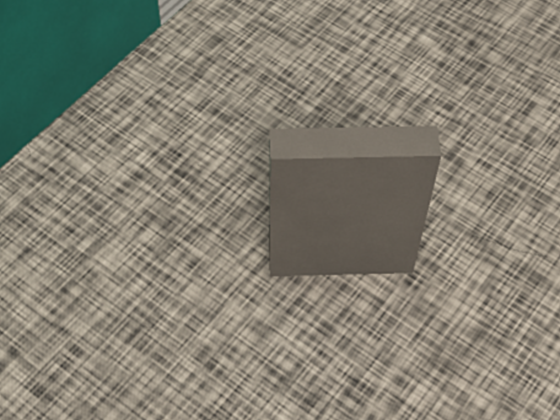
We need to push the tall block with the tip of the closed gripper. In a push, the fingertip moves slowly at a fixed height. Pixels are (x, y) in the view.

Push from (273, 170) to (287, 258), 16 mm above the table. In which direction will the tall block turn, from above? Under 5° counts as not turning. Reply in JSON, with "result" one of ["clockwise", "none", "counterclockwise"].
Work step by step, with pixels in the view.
In the view, it goes mostly down.
The center of mass is at (347, 206). Projected to the push's height, it's at (343, 241).
The push's line passes left of the center of mass.
Pushing down, left of the center of mass, turns it counterclockwise.
Answer: {"result": "counterclockwise"}
